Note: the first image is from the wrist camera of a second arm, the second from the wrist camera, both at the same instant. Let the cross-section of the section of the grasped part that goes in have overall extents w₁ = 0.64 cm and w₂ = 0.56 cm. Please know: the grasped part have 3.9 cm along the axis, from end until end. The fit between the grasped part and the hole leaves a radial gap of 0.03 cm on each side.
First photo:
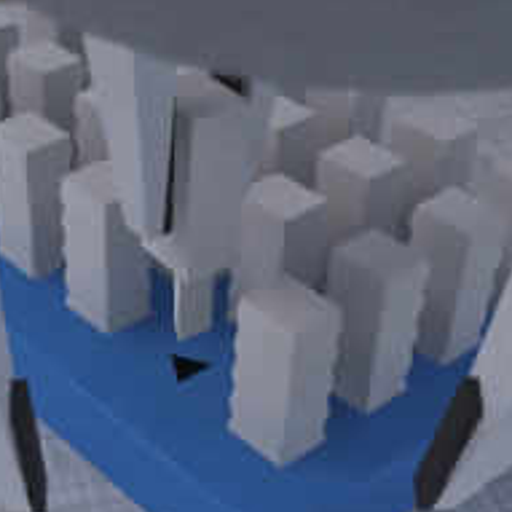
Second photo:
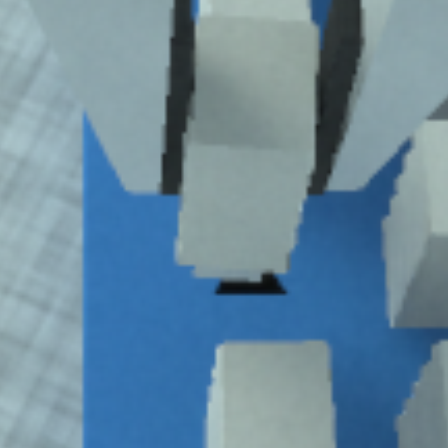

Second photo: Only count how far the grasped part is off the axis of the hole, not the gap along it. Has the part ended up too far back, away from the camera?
No

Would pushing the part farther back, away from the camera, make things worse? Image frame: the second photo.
No

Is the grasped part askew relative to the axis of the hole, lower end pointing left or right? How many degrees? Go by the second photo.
0°
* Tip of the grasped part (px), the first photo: (187, 329)
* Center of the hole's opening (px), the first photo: (187, 367)
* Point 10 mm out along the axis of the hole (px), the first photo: (189, 318)
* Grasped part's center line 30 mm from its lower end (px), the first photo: (193, 156)
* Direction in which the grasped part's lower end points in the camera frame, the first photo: [-0.01, 0.71, 0.70]
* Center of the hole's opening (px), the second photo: (249, 273)
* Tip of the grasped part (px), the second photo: (227, 261)
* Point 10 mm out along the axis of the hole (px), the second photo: (256, 238)
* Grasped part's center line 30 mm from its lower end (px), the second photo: (247, 131)
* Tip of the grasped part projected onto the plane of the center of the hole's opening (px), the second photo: (222, 300)
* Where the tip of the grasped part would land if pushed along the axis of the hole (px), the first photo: (185, 383)

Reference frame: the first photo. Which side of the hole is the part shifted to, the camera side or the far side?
The camera side, 4 mm.

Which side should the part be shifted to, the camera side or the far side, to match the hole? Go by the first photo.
The far side, 4 mm.
